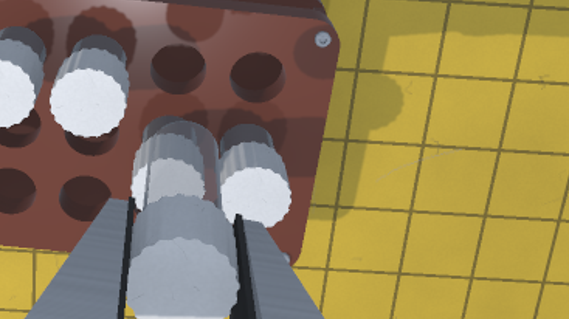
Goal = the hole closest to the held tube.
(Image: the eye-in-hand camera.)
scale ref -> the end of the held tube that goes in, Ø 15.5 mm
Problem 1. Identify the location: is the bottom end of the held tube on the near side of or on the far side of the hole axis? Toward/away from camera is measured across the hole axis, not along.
Near side
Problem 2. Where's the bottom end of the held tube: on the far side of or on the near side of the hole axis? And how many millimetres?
2.7 mm to the near side
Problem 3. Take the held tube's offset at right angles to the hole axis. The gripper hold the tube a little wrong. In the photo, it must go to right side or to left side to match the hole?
Left side
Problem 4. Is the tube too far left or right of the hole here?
right
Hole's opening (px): [178, 69]
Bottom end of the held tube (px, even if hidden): [183, 150]
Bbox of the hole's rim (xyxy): [150, 43, 206, 94]
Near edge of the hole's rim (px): [178, 43]
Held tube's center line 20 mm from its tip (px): [182, 202]
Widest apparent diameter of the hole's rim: 56 px
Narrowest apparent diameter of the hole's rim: 51 px
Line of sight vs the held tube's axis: 30°
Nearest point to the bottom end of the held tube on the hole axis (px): [177, 160]
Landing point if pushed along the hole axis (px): [183, 60]
